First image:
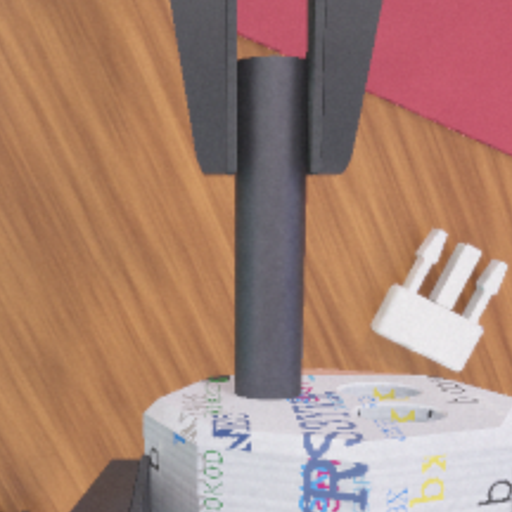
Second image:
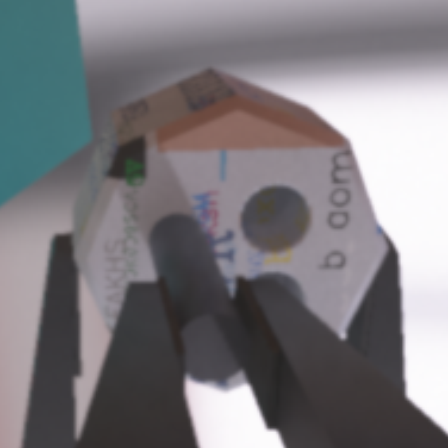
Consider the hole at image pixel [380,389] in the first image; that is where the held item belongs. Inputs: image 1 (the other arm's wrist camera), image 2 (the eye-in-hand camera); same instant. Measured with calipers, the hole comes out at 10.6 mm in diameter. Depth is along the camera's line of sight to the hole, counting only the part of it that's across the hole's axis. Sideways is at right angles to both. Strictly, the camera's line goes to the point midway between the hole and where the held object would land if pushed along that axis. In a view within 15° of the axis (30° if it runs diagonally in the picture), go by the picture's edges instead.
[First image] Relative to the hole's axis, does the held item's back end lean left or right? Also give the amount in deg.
0 deg
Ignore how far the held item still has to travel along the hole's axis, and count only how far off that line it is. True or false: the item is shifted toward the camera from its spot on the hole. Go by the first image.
True
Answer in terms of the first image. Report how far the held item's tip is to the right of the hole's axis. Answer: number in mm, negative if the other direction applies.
-14.5
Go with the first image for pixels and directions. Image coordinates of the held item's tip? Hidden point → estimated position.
[268, 393]
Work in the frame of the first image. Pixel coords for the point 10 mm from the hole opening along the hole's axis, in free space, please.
[383, 314]
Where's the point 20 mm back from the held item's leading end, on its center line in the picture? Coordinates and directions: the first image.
[270, 234]
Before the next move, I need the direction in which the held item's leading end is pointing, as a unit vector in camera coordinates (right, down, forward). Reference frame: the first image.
[0.00, 0.97, 0.25]
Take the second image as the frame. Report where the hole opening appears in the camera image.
[275, 219]
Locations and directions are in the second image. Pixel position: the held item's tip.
[176, 240]
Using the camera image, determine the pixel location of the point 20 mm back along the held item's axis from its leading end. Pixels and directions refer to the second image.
[192, 286]
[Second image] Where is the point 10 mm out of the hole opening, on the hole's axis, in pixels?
[289, 239]
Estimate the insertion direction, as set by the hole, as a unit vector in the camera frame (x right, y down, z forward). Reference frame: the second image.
[-0.01, -0.37, 0.93]
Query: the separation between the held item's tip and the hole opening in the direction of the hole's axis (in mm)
0.1
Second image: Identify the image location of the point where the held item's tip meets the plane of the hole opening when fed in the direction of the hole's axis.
[176, 240]
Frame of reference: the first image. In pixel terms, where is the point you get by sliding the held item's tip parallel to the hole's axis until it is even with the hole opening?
[268, 394]
